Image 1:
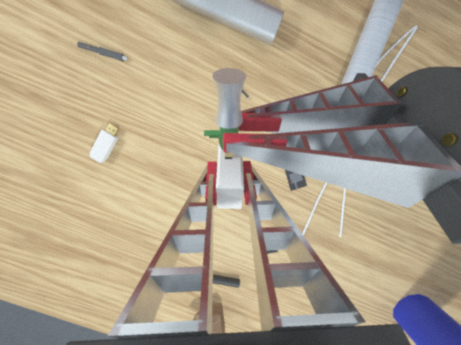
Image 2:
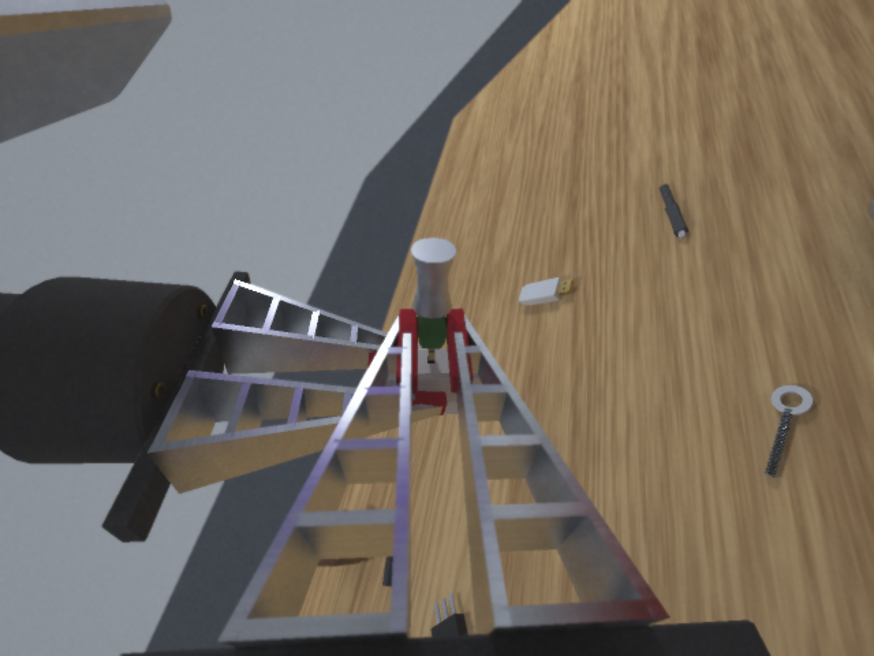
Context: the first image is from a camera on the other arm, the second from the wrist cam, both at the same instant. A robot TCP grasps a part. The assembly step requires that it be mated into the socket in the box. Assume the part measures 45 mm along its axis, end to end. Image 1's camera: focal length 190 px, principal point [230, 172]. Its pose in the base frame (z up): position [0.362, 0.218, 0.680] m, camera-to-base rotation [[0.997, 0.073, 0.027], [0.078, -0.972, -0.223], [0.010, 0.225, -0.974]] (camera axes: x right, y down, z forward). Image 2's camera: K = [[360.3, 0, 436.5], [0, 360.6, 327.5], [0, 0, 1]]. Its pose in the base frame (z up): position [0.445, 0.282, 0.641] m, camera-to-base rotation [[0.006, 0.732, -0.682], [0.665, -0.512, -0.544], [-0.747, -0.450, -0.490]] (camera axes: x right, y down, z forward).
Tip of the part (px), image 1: [228, 155]
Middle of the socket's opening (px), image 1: [228, 157]
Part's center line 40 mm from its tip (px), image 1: [229, 87]
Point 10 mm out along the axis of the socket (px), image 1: [228, 144]
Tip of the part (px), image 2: [431, 356]
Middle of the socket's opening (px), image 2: [431, 358]
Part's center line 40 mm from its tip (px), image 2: [433, 263]
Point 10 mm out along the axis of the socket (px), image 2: [431, 340]
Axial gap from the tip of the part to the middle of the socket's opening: 1.5 mm
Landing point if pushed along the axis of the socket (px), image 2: [431, 358]
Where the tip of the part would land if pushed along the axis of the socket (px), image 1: [228, 157]
